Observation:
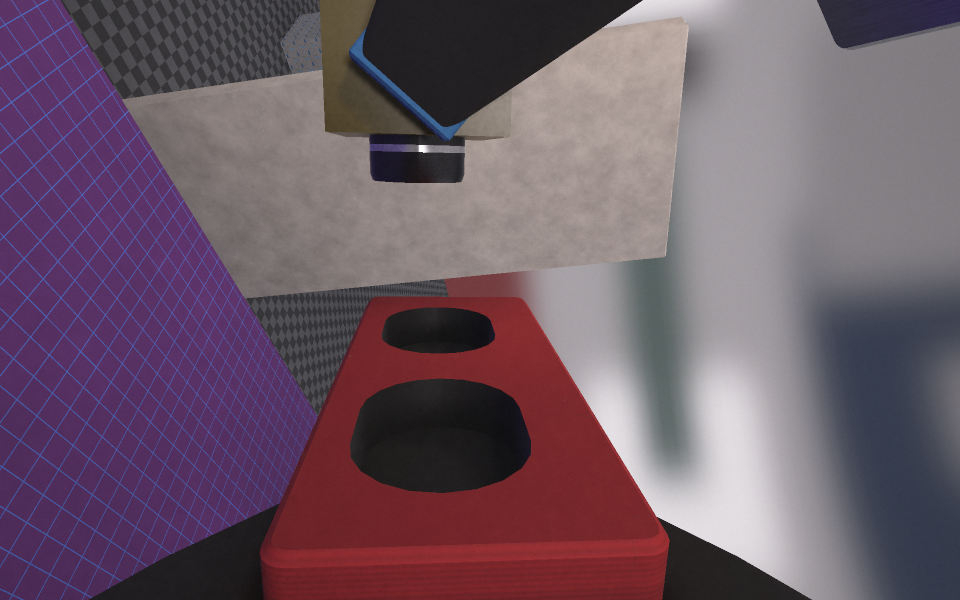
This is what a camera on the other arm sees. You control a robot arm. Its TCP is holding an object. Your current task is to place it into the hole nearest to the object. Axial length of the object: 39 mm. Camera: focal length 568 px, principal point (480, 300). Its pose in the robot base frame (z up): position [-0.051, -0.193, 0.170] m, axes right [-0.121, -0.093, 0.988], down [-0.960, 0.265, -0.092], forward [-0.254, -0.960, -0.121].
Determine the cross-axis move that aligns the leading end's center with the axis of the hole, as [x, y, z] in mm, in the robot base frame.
[-0.7, 7.3, 5.7]

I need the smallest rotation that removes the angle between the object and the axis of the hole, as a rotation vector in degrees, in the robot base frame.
[0, 0, 0]

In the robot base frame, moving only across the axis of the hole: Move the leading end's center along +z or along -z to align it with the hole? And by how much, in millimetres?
6 mm +z

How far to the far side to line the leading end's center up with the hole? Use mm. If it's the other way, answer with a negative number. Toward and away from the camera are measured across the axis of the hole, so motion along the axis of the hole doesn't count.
-8

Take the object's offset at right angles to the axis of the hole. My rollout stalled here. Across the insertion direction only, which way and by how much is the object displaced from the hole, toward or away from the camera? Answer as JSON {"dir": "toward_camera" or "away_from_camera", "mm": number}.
{"dir": "away_from_camera", "mm": 8}

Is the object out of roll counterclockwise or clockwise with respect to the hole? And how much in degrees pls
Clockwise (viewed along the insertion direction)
3 deg counterclockwise

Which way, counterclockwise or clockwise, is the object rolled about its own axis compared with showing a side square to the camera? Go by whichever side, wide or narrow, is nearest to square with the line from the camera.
Counterclockwise

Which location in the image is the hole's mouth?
(438, 327)

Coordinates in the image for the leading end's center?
(417, 179)

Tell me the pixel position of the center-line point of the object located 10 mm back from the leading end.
(416, 127)

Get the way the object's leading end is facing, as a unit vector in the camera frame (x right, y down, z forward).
[-0.02, 0.97, 0.25]

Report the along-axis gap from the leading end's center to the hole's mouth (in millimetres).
28

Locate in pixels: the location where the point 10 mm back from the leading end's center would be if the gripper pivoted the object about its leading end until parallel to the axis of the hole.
(416, 127)

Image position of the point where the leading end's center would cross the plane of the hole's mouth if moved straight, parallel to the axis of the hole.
(417, 315)
